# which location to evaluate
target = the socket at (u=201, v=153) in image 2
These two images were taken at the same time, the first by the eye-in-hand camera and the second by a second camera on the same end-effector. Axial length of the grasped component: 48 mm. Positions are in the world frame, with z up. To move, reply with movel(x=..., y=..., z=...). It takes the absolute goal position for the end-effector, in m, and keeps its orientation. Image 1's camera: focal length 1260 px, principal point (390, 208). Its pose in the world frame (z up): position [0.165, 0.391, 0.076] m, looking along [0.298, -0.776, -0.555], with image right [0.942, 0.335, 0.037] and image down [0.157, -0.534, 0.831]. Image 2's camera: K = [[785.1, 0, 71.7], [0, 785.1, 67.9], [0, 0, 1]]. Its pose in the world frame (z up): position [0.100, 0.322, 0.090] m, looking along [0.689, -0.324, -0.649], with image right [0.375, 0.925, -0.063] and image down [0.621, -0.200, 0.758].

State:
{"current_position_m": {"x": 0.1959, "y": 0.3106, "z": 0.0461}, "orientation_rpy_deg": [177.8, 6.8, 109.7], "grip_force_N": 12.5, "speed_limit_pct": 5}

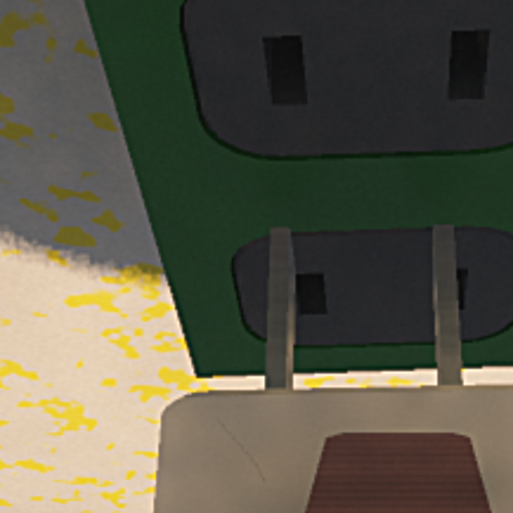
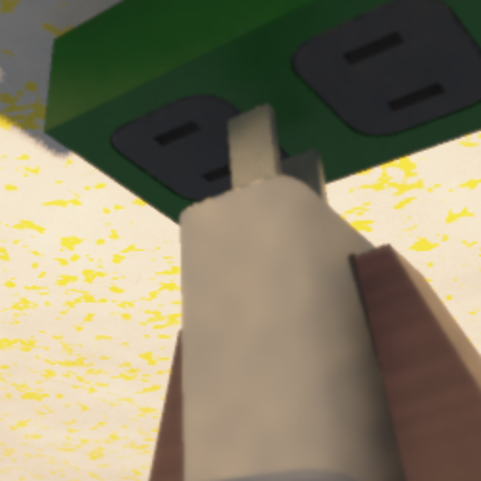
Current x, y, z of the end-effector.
{"x": 0.1959, "y": 0.3106, "z": 0.0461}
